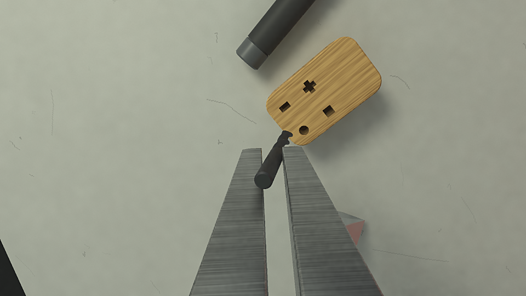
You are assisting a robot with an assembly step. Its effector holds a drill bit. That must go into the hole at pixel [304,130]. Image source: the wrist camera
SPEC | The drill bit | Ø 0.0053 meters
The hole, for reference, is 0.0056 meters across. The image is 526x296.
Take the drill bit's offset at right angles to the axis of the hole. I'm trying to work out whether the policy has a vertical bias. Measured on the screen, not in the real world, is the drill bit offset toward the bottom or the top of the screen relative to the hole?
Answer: Top
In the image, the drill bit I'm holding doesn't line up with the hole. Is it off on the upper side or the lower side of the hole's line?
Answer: upper
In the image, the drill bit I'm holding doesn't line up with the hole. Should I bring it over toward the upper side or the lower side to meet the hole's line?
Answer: lower
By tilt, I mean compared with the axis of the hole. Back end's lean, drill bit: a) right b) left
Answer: b
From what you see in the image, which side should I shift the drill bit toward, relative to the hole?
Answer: The right
